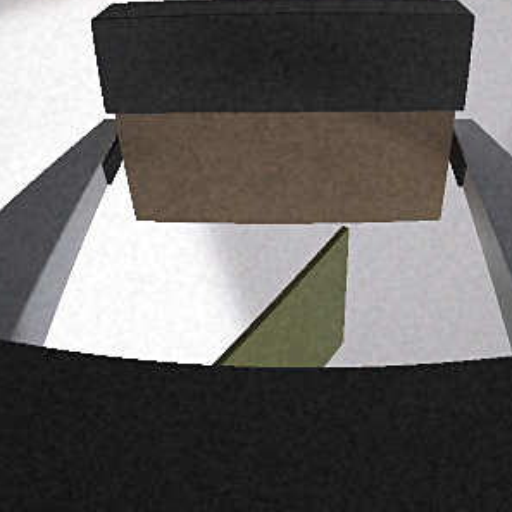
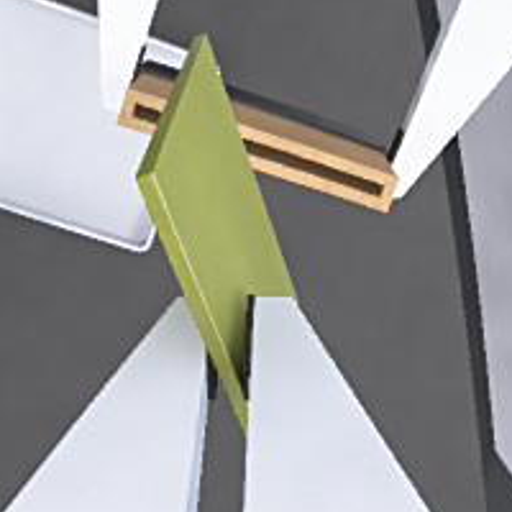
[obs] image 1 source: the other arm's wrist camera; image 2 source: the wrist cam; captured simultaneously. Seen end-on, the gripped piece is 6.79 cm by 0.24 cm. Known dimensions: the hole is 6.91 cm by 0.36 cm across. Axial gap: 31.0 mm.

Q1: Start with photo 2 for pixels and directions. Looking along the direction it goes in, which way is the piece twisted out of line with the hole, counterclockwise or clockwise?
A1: It's twisted 54° clockwise out of line.
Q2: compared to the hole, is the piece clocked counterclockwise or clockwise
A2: clockwise
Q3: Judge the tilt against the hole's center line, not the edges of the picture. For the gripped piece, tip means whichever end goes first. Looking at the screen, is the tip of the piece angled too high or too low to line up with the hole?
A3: Too high
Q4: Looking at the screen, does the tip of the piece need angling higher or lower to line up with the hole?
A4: Lower
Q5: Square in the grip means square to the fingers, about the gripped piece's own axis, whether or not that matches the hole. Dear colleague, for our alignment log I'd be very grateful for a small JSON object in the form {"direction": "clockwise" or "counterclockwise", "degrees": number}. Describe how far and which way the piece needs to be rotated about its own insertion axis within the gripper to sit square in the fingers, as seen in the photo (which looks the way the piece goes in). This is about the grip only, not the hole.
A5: {"direction": "clockwise", "degrees": 17}
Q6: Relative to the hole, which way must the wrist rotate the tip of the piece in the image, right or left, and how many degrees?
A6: Left, 3 degrees
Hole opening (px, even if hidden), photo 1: (286, 211)
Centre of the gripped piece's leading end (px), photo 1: (280, 297)
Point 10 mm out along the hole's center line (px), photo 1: (288, 241)
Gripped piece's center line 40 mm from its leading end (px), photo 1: (288, 362)
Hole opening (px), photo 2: (259, 150)
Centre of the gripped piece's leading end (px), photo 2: (249, 177)
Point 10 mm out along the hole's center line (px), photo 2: (260, 159)
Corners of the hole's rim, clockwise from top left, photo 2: (135, 103), (384, 185), (379, 197), (131, 116)
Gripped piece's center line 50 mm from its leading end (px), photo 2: (239, 297)
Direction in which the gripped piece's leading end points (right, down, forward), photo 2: [-0.02, -0.50, 0.86]
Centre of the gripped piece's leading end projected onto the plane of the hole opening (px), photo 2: (249, 147)
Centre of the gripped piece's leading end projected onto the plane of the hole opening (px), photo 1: (275, 211)
